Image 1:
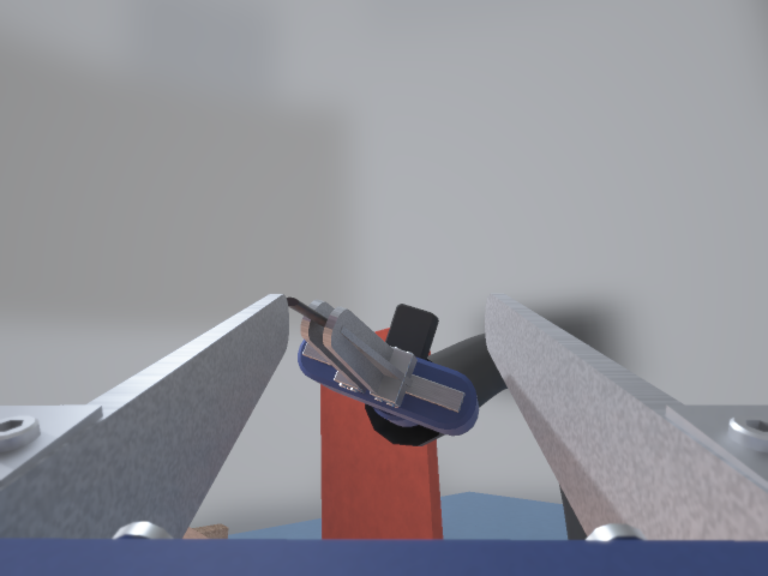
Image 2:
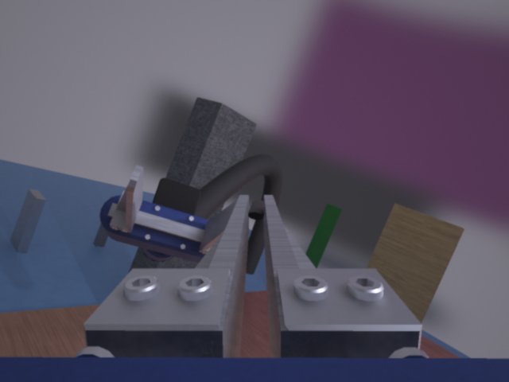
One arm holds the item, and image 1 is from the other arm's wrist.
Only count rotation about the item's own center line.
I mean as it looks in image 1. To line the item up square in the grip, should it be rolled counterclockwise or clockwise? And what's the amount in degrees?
Clockwise, 10.1°

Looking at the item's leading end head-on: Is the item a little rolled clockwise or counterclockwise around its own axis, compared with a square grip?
Counterclockwise

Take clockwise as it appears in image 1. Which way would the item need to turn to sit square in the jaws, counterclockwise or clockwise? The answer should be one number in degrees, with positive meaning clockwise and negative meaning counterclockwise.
10.1
